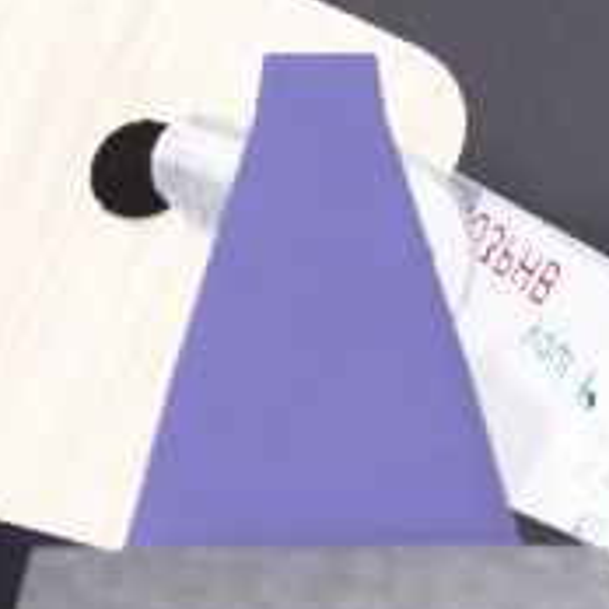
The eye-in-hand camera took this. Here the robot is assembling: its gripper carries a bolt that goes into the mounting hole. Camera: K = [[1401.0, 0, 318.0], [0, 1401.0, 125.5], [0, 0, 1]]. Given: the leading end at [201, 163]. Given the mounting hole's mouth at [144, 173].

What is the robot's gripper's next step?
Tilt the bolt's rear end 7° toward the bottom of the picture, pivoting on its leading end. Shift the bolt 7 mm to the left and 3 mm toward the bottom of the picture. Then push it straight in.
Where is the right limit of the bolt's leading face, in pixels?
[247, 159]
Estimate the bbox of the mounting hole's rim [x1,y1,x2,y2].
[89, 119, 198, 226]
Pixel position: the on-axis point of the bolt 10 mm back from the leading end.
[217, 172]
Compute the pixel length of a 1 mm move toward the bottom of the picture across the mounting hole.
6.1
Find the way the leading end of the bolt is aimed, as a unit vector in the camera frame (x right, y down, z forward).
[-0.31, -0.11, 0.95]
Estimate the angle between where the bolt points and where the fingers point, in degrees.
25
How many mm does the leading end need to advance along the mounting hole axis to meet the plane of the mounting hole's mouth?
8 mm
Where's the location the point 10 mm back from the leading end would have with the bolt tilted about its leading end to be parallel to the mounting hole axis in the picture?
[217, 180]
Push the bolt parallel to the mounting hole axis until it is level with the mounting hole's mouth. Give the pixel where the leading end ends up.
[188, 149]
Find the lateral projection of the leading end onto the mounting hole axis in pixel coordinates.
[156, 188]
